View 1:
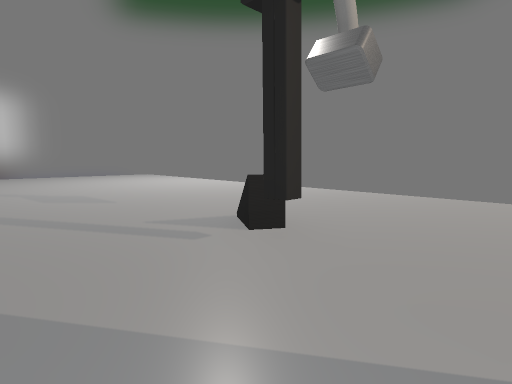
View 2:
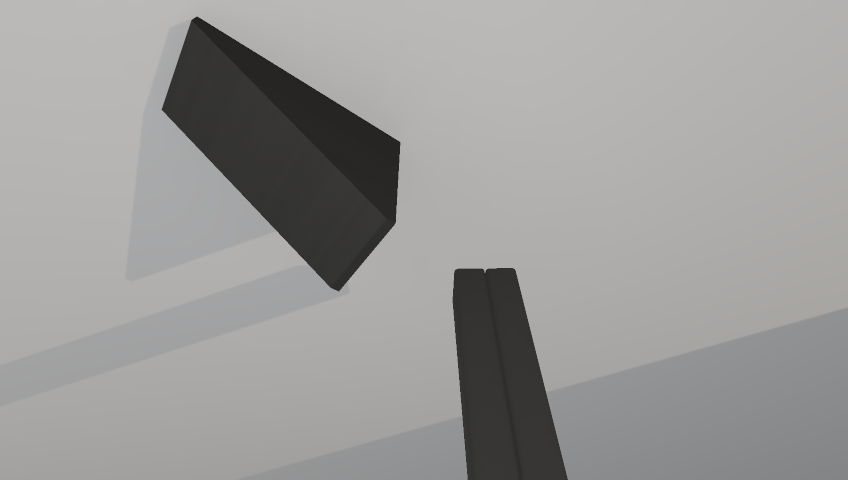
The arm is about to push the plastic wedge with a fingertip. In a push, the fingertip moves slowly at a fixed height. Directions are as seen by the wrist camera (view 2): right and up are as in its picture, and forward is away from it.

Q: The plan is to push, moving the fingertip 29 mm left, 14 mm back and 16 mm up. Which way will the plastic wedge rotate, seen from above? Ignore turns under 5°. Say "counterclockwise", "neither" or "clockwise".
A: neither
